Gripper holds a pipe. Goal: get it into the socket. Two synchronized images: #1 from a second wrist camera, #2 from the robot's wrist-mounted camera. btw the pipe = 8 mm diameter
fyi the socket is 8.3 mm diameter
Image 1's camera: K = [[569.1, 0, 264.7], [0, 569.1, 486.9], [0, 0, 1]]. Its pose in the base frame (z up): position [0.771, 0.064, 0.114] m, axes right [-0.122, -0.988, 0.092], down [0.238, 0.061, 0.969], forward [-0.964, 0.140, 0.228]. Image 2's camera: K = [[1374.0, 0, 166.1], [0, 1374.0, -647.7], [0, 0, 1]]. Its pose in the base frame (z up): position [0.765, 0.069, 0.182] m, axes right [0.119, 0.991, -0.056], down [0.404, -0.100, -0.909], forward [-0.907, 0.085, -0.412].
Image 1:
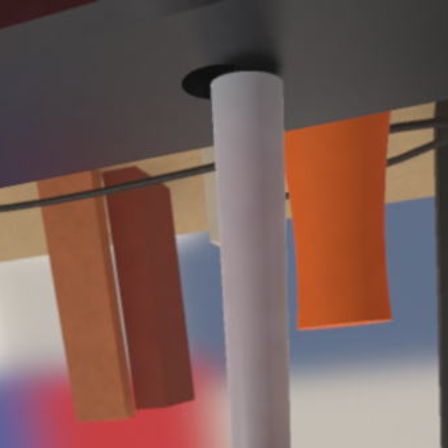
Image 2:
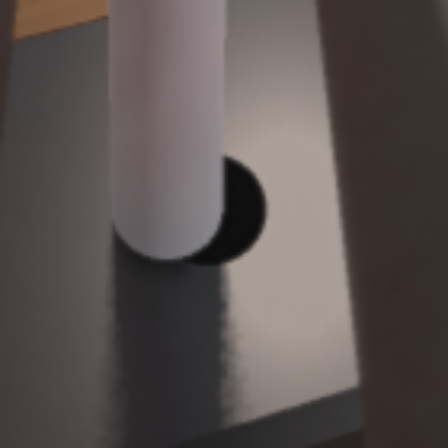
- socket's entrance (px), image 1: (218, 82)
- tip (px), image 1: (247, 84)
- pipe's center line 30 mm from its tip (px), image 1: (257, 360)
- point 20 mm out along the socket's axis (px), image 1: (237, 273)
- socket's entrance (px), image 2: (209, 207)
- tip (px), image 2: (166, 206)
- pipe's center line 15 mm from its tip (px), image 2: (166, 43)
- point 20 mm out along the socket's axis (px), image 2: (196, 10)
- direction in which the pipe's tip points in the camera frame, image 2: [0.00, 0.95, 0.32]
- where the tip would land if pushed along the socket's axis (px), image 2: (167, 211)
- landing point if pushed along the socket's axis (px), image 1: (246, 79)
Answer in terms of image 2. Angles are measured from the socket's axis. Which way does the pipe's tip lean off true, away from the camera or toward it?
Toward
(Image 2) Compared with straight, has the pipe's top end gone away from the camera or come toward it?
Away
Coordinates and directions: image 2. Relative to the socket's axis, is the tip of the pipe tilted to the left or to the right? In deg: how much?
left, 4°
